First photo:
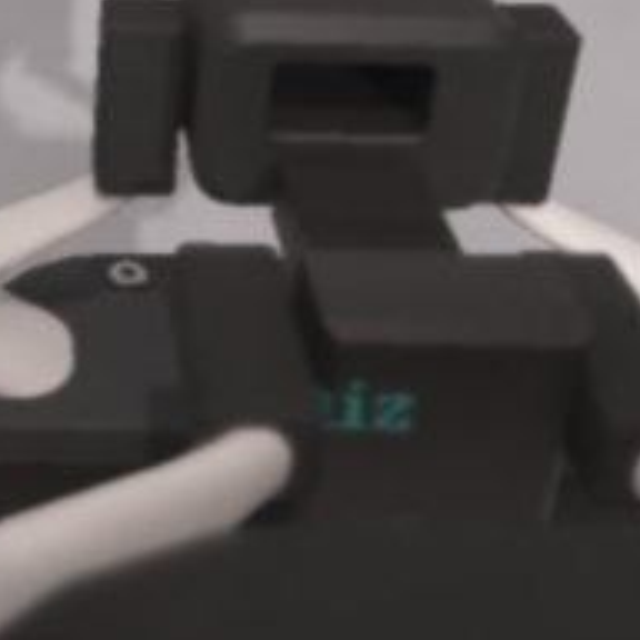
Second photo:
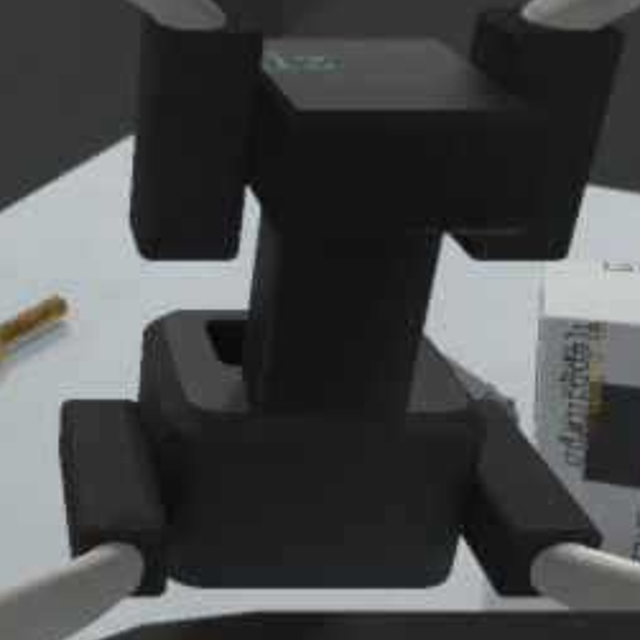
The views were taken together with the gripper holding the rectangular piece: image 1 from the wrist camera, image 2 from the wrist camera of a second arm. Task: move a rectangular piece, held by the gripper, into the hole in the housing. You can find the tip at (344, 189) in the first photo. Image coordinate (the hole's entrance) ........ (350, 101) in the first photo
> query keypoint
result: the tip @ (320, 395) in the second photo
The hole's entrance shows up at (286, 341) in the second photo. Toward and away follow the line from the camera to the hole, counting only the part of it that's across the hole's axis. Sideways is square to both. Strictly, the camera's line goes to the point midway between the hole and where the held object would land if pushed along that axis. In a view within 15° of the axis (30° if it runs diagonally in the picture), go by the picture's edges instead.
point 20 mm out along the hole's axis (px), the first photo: (409, 230)
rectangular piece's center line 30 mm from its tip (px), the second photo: (370, 94)
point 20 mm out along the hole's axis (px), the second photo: (311, 164)
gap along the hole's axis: 0.5 mm
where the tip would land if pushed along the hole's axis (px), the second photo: (319, 399)
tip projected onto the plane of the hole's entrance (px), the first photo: (343, 187)
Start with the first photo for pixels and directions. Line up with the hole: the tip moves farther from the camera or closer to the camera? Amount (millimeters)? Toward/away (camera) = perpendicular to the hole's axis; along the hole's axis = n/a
closer, 8.8 mm
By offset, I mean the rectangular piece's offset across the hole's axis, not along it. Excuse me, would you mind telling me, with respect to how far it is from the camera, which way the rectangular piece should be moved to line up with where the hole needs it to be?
Nearer the camera
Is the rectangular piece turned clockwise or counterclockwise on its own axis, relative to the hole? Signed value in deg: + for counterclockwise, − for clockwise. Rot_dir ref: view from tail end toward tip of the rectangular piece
0
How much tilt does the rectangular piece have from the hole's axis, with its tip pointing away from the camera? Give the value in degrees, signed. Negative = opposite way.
0
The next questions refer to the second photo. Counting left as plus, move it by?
3.9 mm
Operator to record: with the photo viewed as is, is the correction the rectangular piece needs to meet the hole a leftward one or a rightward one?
Leftward
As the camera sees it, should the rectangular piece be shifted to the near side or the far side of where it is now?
the far side
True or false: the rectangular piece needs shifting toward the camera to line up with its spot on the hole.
False
